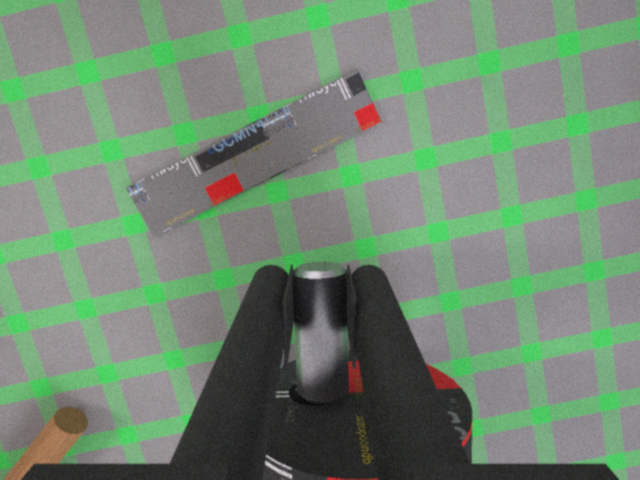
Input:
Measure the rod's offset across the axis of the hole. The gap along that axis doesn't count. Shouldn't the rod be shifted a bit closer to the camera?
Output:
No

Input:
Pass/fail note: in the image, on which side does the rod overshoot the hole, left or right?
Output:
Right
